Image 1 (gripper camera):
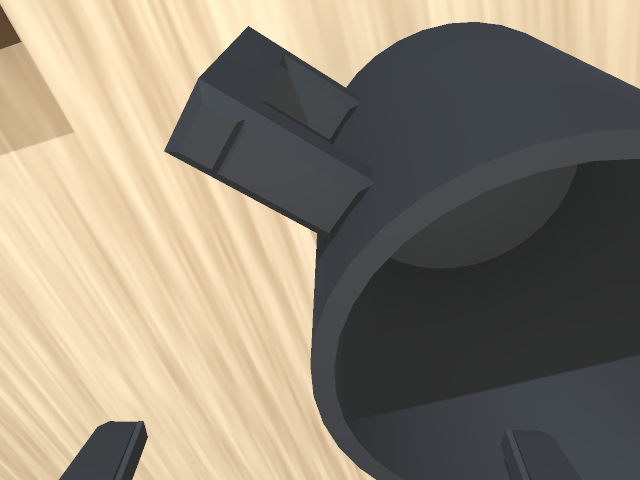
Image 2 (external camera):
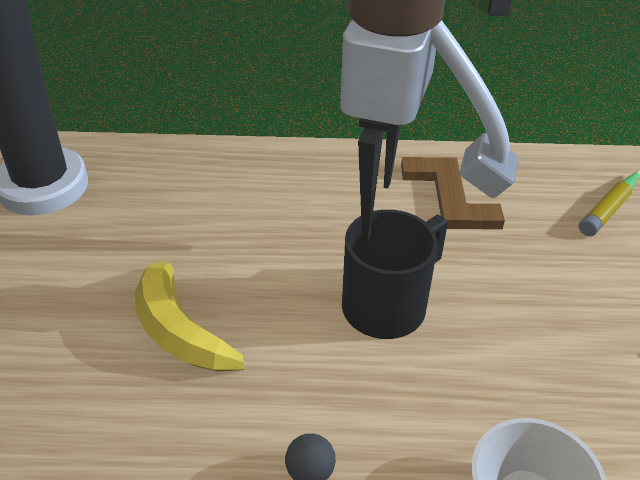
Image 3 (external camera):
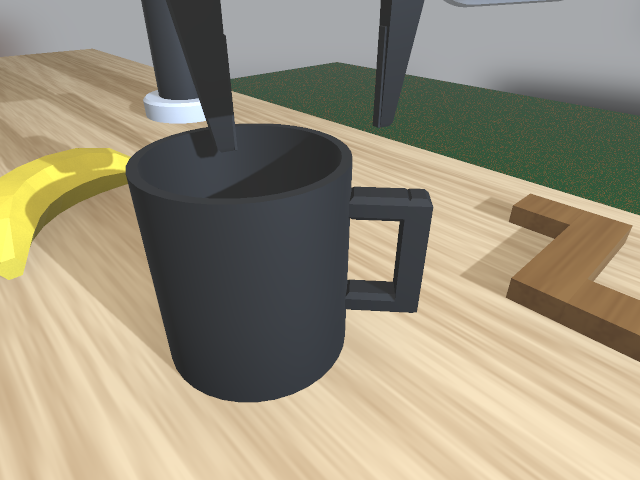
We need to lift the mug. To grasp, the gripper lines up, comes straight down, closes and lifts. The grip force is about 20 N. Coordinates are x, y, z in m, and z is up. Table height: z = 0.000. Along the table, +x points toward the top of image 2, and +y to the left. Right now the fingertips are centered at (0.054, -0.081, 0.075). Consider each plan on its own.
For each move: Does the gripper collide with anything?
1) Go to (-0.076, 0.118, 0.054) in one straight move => Yes
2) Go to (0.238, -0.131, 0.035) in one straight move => Yes
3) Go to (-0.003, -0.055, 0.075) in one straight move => Yes
